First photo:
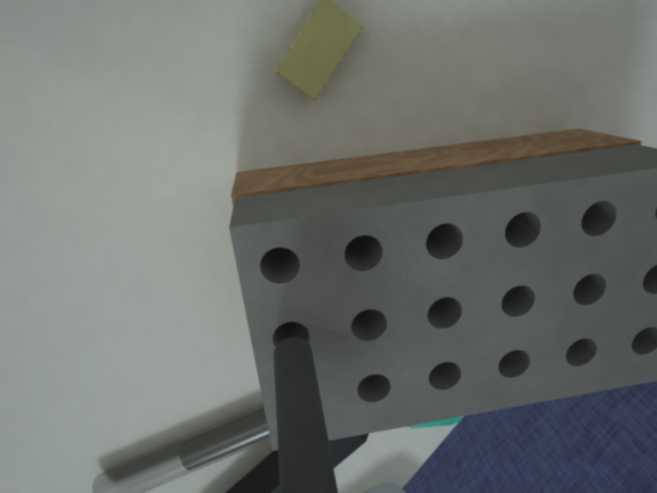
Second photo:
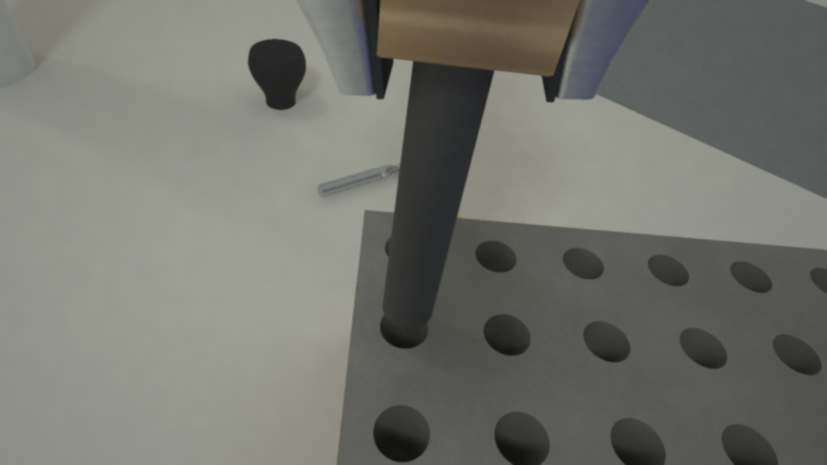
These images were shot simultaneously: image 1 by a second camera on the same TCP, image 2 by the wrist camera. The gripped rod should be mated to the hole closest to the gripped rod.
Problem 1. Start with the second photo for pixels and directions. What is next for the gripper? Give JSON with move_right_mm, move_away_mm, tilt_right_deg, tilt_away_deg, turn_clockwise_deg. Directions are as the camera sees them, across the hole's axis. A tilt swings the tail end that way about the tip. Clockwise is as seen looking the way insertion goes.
{"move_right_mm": 0.0, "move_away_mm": 0.1, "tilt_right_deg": 0, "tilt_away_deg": 0, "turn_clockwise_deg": 0}
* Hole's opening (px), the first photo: (291, 337)
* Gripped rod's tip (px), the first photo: (292, 353)
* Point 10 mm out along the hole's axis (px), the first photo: (292, 353)
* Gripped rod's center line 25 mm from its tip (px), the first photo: (298, 402)
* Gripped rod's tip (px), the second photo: (407, 307)
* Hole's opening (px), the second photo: (404, 327)
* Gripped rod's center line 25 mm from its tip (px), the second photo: (419, 244)
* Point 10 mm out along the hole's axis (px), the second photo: (407, 306)
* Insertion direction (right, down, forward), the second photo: [-0.11, 0.69, 0.72]
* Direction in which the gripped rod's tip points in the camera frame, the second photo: [-0.12, 0.68, 0.72]
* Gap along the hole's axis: 9.9 mm
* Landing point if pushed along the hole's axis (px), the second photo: (404, 327)
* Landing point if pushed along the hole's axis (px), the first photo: (291, 338)
